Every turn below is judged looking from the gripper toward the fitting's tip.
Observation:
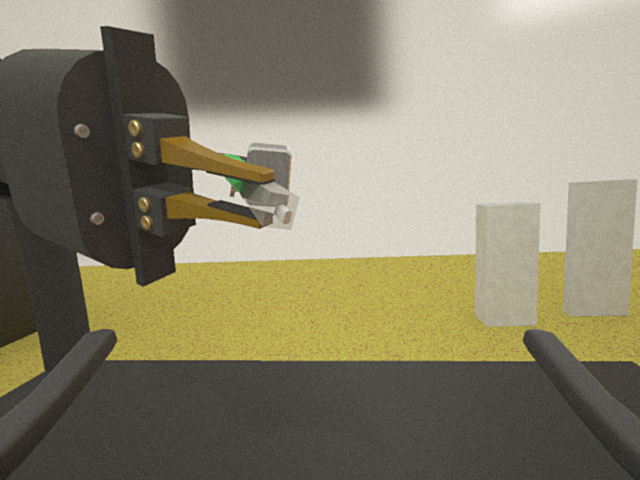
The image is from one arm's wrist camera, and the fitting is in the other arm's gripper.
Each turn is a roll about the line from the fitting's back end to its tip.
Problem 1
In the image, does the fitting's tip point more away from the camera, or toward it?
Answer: Toward
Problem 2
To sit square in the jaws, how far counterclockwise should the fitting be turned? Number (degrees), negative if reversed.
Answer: -12.6
